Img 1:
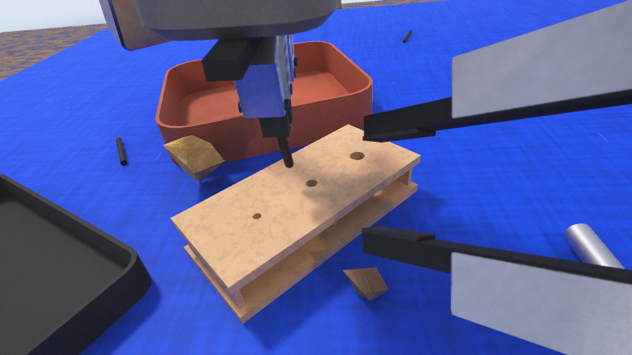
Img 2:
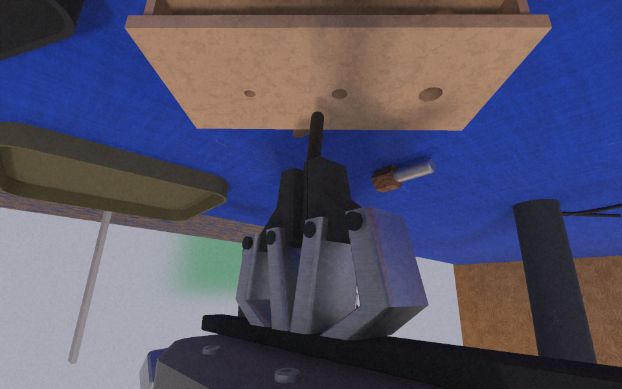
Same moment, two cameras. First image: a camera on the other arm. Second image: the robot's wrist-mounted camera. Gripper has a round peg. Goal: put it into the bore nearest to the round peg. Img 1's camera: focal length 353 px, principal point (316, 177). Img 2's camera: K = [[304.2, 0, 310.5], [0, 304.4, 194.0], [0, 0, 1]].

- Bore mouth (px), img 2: (339, 94)
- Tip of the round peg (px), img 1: (290, 167)
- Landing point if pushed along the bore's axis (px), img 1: (293, 186)
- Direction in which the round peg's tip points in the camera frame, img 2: [0.09, -0.92, 0.39]
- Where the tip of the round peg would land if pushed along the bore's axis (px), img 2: (318, 84)
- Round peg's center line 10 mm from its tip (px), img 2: (315, 135)
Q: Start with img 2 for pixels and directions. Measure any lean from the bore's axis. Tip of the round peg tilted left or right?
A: Right
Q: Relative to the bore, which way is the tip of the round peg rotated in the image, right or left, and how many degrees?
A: Right, 3.6 degrees
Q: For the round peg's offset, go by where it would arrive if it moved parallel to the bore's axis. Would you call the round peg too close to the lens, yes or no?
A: Yes
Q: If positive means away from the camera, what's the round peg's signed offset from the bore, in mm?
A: -5.9 mm
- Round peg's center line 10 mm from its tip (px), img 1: (285, 151)
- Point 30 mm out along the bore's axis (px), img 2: (340, 163)
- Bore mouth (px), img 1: (311, 183)
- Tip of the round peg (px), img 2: (318, 112)
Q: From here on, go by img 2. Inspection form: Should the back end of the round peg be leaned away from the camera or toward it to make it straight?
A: The back end should be leaned 5.0° away from the camera.
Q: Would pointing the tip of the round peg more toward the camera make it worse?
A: No
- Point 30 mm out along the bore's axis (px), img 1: (305, 134)
